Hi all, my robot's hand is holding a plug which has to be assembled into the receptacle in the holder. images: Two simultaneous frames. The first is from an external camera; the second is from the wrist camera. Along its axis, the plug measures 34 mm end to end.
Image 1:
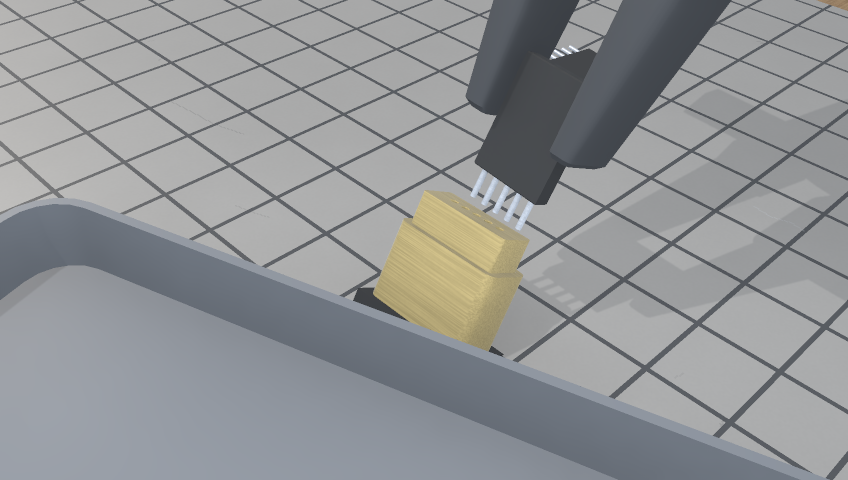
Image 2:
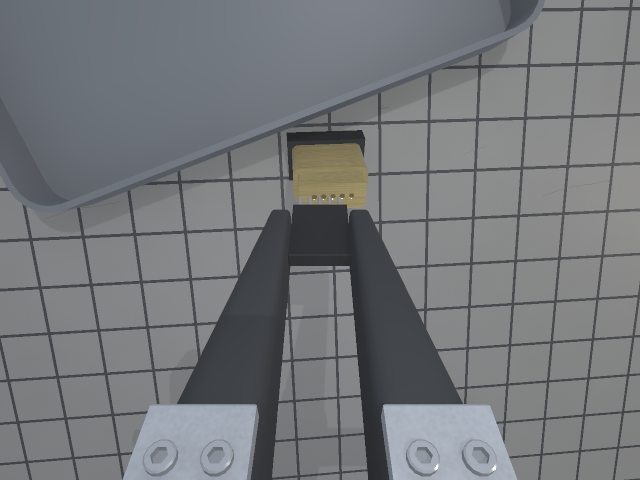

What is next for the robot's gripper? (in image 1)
Tilt the plug's back end 3° to the left and 5° away from the viewer, pivoting on its tip. Move the plug 3.5 mm to the left and 4.0 mm away from the viewer. Then push it straight in.
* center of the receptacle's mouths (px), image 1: (476, 214)
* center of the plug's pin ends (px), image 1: (495, 212)
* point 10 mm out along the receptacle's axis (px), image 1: (494, 174)
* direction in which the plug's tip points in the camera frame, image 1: [-0.40, 0.85, 0.35]
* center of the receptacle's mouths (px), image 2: (332, 196)
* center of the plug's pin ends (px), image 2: (319, 198)
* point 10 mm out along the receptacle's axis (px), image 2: (335, 212)
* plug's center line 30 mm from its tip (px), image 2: (319, 251)
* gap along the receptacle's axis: 3.1 mm
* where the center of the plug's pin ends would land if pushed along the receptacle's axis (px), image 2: (319, 193)
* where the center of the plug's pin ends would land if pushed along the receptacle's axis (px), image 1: (489, 224)
